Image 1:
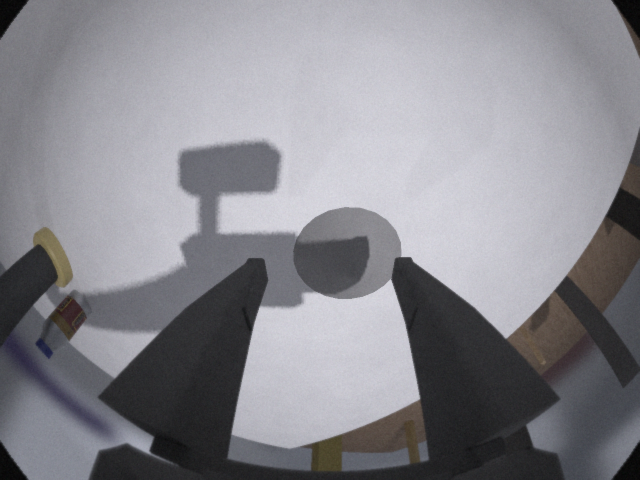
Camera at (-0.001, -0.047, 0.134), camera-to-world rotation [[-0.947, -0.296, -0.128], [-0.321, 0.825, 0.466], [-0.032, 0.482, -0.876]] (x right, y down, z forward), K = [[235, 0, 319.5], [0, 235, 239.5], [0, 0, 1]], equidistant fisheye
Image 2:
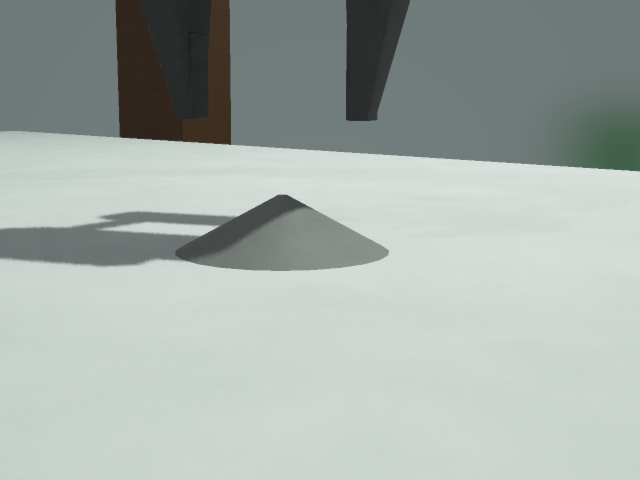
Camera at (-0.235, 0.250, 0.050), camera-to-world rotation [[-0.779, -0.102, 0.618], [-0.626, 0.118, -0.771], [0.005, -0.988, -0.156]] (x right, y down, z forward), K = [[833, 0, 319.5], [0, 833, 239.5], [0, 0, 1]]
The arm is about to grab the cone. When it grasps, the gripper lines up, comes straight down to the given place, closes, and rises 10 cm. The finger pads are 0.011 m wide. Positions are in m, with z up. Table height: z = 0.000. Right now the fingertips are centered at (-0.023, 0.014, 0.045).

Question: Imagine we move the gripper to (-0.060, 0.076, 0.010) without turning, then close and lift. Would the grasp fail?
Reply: Yes

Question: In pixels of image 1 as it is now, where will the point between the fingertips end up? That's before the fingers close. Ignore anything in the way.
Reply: (346, 316)

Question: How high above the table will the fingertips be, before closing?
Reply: 0.010 m

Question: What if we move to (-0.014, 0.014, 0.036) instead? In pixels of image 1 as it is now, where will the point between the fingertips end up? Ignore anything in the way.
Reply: (312, 254)

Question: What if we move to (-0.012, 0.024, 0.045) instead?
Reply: (301, 280)

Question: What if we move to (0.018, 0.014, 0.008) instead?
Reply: (264, 212)

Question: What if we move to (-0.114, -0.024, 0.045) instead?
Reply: (504, 256)

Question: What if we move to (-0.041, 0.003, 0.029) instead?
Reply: (369, 244)

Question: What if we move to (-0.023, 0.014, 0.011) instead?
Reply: (329, 235)

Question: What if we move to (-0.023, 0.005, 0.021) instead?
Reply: (335, 230)

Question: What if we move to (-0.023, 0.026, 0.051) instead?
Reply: (321, 295)
